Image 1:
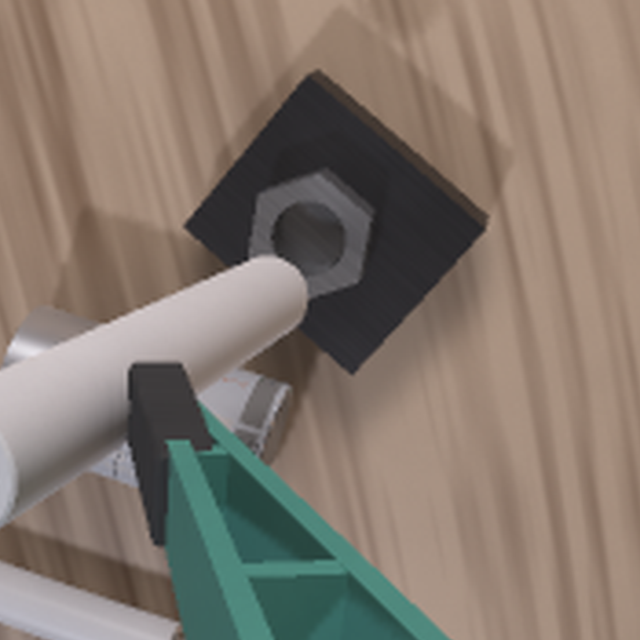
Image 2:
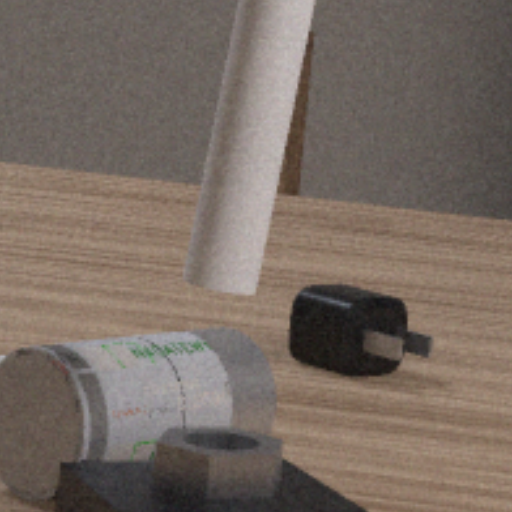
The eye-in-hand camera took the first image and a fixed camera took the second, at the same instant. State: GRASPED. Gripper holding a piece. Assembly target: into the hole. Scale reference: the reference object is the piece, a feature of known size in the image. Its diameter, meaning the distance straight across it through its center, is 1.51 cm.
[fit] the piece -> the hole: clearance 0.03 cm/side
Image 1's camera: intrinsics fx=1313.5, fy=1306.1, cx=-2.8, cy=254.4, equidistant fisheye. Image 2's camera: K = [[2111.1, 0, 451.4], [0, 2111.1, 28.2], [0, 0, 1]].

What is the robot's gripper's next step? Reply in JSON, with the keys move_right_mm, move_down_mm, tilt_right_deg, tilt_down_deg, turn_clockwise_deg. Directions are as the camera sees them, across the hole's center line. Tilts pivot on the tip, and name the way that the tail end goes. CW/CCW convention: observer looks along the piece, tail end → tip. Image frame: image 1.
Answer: {"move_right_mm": 1.7, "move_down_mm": -5.0, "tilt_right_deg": 3, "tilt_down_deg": 5, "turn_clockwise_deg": 0}
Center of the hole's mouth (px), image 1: (308, 238)
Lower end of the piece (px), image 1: (268, 296)
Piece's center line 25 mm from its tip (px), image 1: (229, 318)
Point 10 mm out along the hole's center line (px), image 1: (299, 248)
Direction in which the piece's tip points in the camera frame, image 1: [0.45, -0.12, 0.88]
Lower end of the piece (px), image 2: (219, 285)
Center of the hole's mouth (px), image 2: (221, 440)
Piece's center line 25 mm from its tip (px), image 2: (243, 165)
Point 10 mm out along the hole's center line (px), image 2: (225, 391)
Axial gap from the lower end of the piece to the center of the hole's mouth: 30.6 mm
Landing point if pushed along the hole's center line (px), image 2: (204, 435)
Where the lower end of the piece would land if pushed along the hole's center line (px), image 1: (299, 261)

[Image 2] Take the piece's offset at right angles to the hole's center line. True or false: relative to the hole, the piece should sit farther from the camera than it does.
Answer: False

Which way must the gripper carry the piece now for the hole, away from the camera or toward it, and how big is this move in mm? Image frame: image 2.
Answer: Toward the camera, 4.0 mm.
